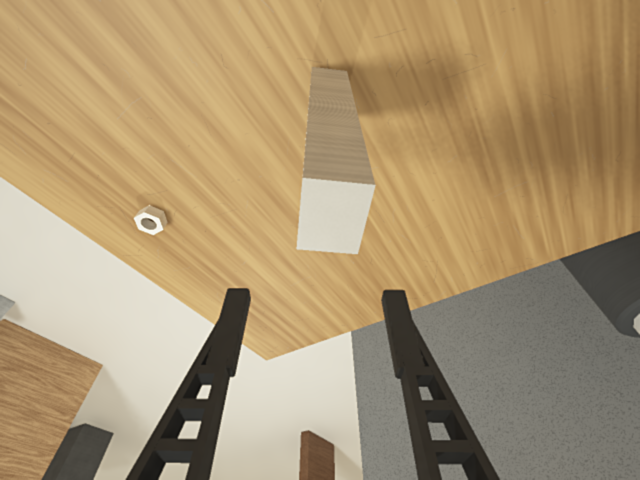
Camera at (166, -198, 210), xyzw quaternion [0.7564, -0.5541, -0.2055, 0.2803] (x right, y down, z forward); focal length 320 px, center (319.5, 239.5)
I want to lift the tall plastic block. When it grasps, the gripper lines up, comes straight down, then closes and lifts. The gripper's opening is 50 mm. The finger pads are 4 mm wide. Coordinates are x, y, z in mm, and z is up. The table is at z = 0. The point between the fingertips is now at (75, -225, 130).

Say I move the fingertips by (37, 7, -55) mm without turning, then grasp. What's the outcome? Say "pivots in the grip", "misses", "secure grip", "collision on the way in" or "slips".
secure grip

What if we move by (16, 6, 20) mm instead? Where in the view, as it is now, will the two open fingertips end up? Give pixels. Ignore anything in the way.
(227, 307) and (395, 308)

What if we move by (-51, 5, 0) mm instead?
(223, 357) and (328, 358)

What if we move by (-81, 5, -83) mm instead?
(244, 272) and (312, 272)

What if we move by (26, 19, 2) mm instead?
(201, 236) and (360, 238)

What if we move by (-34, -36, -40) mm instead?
(315, 287) and (403, 288)

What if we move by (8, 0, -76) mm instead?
(275, 176) and (367, 177)

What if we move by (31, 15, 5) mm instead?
(216, 232) and (383, 234)

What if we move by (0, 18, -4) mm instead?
(203, 276) and (335, 277)
